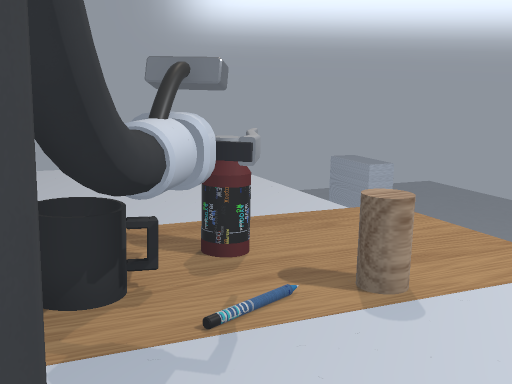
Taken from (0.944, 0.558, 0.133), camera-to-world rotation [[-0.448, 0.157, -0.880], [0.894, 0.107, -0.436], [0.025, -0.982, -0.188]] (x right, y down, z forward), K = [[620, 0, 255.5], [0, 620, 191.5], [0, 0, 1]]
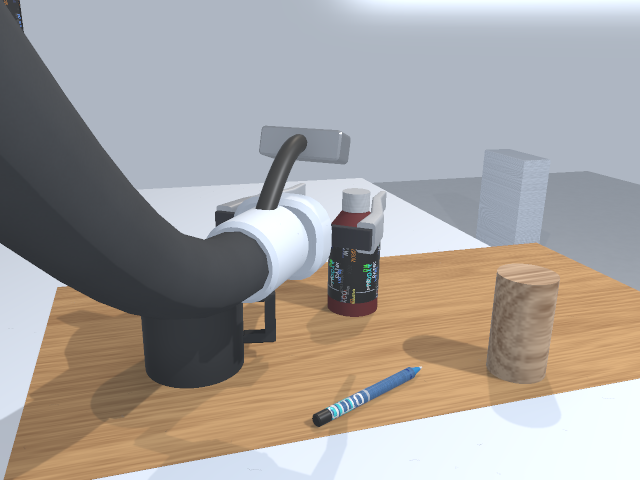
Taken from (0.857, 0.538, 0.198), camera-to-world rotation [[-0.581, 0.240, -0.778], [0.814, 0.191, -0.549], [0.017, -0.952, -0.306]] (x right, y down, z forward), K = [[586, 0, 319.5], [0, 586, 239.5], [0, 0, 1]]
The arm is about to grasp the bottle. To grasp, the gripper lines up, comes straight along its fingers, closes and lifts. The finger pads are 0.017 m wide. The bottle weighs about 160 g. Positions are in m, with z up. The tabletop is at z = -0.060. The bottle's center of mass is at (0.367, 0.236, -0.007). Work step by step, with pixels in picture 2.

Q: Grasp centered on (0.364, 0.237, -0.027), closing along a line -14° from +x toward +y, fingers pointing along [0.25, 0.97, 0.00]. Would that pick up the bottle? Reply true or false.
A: Open fingertips: (329, 284) and (379, 269)
Their height above the table: 0.033 m
Way in: clear.
The fingers overlap it by 0.027 m from their tips.
Width at the pads: 0.052 m
Once gripped, the pads press on it head-on.
Weight: about 160 g
Center of mass: (353, 259)
The pads can hold that.
Answer: true
